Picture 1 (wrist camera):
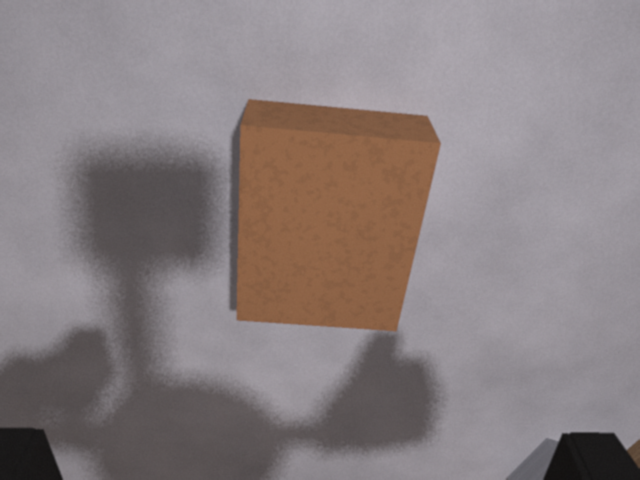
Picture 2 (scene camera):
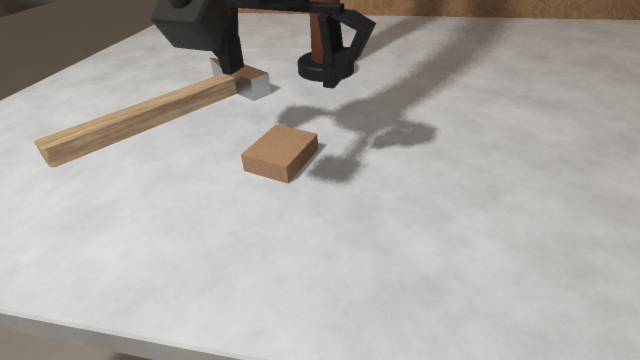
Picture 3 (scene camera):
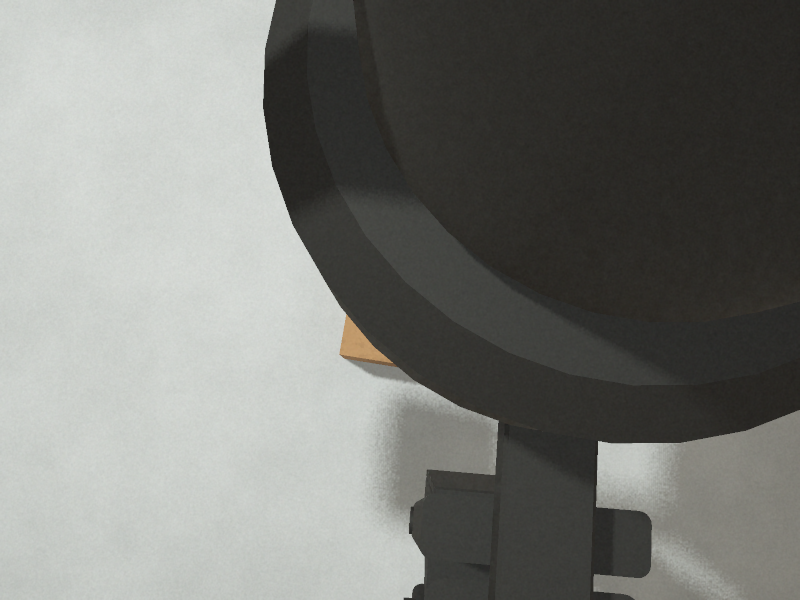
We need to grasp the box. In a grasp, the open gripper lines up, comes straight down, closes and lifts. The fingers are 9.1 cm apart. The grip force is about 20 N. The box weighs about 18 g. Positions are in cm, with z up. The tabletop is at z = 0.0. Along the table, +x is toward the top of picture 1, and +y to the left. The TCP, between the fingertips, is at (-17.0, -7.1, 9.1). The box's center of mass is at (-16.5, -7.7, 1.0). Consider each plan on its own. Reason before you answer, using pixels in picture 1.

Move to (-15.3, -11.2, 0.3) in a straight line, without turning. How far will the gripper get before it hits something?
Path of the gripper's tip: (304, 469) to (440, 176)
Height above the table: 9.1 cm to 0.3 cm
After 8.0 cm, a finger hits the box at (257, 174).
Answer: About 8.0 cm

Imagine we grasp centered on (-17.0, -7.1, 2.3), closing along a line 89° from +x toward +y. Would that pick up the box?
Open fingertips: (151, 257) and (463, 261)
Their height above the table: 2.3 cm
Way in: clear.
Between the pads: nothing. They close 0.3 cm short of it.
Answer: No

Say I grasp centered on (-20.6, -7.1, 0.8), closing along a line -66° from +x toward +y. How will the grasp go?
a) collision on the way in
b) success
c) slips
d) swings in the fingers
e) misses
Open fingertips: (196, 358) and (431, 275)
Their height above the table: 0.8 cm
Way in: clear.
The fingers overlap it by 1.2 cm from their tips.
They meet a corner or a slope.
That's too steep for friction to hold.
Answer: c

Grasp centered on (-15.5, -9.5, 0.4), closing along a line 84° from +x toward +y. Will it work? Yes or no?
Open fingertips: (235, 170) and (527, 197)
Their height above the table: 0.4 cm
Way in: clear.
The fingers overlap it by 1.6 cm from their tips.
Width at the pads: 5.2 cm
Once gripped, the pads press on it head-on.
Weight: about 18 g
Center of mass: (327, 223), 1.2 cm horizontally from the middle of where it's gripped
The pads can hold that.
Answer: Yes
